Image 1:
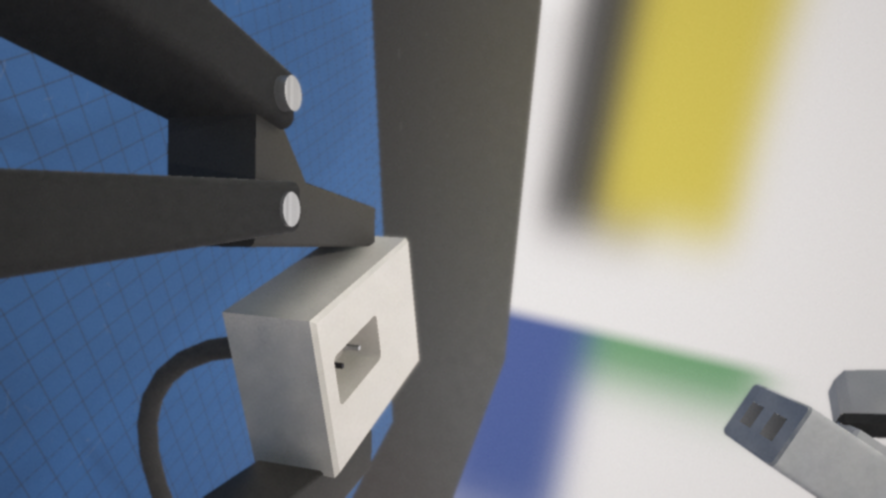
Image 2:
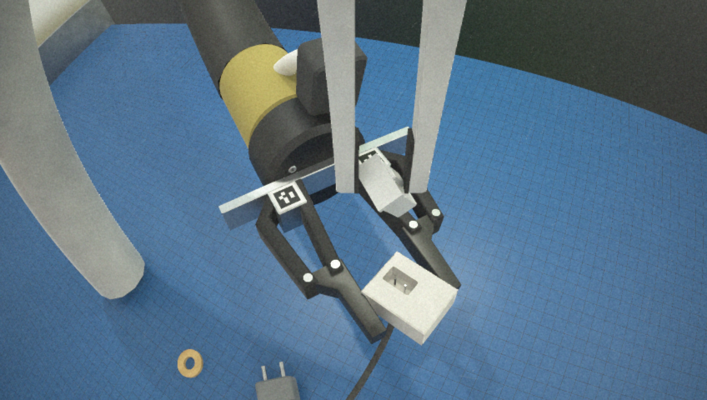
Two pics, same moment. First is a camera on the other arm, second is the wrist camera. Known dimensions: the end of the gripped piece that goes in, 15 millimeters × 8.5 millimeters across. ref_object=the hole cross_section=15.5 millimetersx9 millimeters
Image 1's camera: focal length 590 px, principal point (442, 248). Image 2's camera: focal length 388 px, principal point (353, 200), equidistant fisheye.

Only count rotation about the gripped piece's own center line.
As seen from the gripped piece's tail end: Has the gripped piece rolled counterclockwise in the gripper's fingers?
Yes

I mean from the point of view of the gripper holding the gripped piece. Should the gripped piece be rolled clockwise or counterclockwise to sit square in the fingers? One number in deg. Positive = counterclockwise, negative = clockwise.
-30

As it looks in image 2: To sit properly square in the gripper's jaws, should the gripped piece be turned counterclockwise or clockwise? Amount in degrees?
Clockwise, 30 degrees
